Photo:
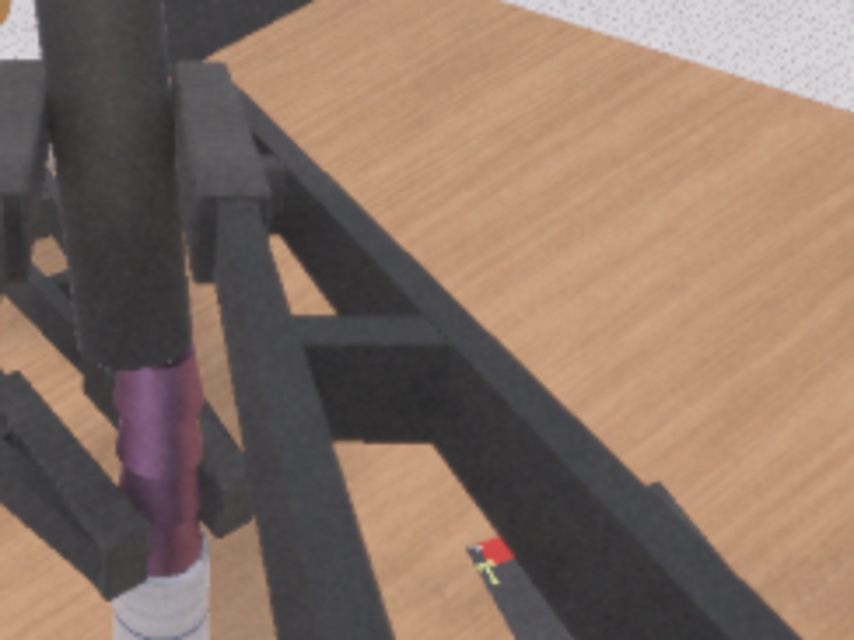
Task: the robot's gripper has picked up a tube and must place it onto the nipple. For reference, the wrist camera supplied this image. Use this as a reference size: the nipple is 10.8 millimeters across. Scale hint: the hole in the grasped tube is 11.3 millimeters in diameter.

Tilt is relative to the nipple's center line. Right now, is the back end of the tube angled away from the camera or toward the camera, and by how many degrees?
Away from the camera, 4.5 degrees
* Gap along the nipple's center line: 1 mm
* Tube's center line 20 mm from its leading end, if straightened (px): (132, 183)
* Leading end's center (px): (135, 340)
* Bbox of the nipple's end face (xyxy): [122, 327, 194, 369]
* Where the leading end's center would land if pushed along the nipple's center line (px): (135, 347)
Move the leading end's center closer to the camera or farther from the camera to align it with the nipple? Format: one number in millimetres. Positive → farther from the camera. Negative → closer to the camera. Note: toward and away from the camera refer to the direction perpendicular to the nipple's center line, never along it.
0
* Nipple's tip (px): (158, 347)
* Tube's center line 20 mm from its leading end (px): (117, 179)
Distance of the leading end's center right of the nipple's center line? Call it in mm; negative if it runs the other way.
-3
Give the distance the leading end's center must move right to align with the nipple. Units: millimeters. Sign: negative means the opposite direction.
3
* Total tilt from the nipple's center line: 6.5 degrees
